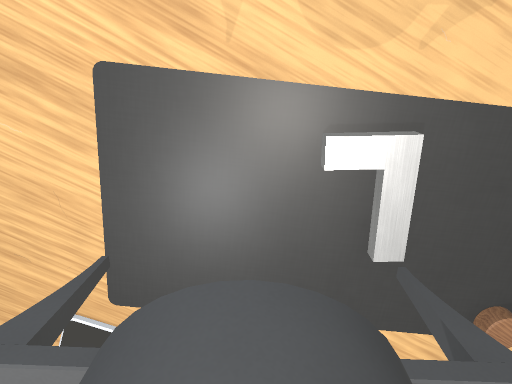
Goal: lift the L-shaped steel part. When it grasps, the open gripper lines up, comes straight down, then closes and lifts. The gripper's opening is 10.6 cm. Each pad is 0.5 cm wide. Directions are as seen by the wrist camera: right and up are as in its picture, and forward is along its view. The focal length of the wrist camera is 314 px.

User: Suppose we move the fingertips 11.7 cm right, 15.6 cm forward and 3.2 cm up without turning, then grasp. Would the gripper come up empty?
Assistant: No.

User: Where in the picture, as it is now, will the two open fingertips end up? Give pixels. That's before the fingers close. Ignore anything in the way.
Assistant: (328, 184) and (451, 189)

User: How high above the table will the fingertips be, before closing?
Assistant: 0.7 cm
